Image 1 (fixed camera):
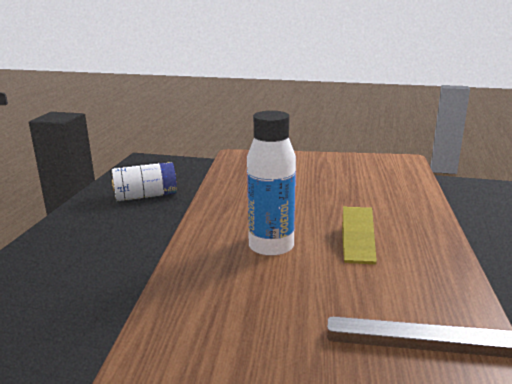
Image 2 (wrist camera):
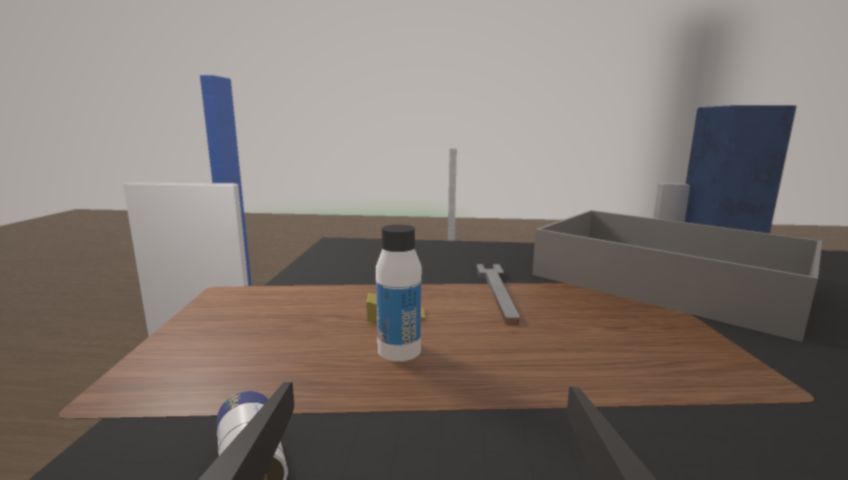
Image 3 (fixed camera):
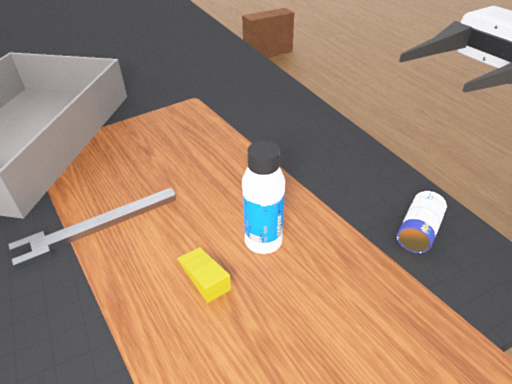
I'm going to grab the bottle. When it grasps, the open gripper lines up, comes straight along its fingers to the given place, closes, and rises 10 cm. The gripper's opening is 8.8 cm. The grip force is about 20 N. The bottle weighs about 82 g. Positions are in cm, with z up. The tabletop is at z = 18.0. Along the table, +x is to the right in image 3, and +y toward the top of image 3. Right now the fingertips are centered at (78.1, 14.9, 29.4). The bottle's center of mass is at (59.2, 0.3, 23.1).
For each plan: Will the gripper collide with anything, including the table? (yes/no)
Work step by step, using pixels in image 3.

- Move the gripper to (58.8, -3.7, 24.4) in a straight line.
Path of the gripper's tip: (430, 72) to (259, 224)
Height above the table: 11.4 cm to 6.4 cm
After 24.2 cm, a finger hits the bottle at (258, 179).
Answer: yes
